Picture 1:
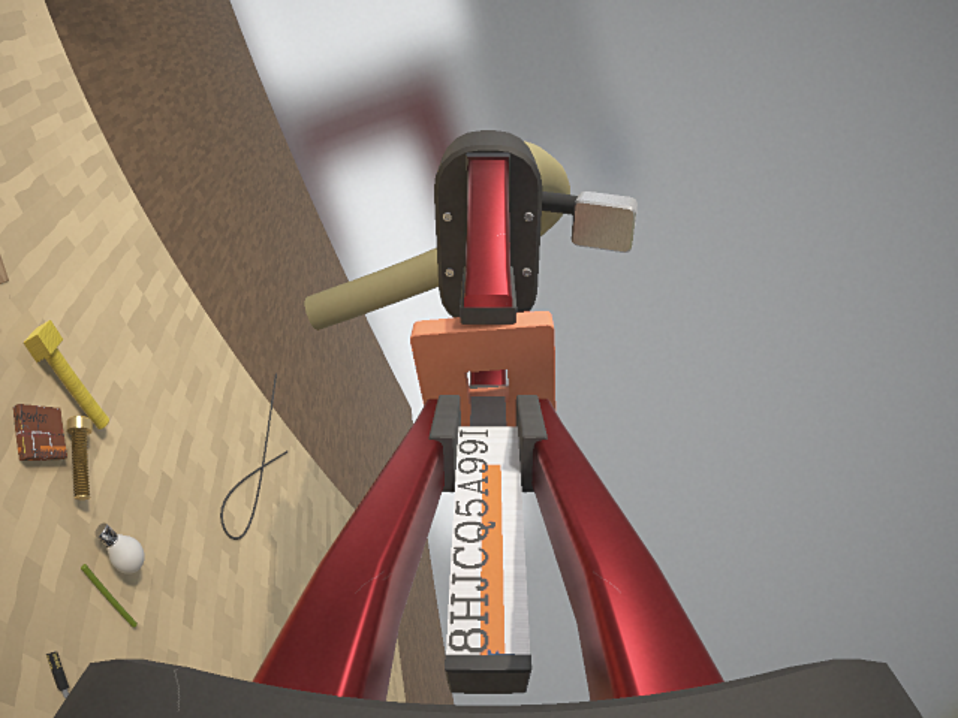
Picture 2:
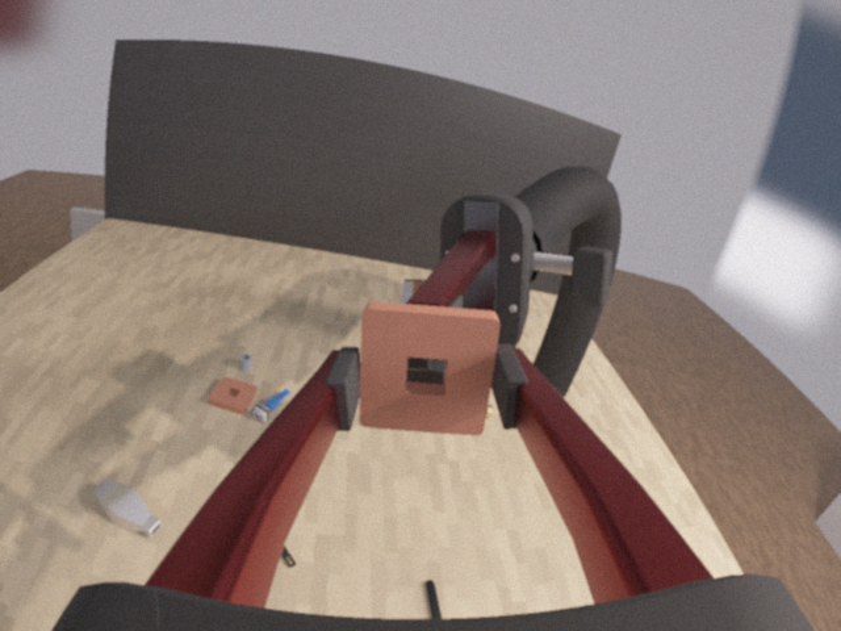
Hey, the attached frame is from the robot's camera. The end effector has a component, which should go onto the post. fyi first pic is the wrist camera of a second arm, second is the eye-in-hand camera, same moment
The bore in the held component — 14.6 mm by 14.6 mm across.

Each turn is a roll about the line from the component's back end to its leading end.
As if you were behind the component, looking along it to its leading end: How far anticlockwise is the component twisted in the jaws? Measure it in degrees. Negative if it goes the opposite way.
-5
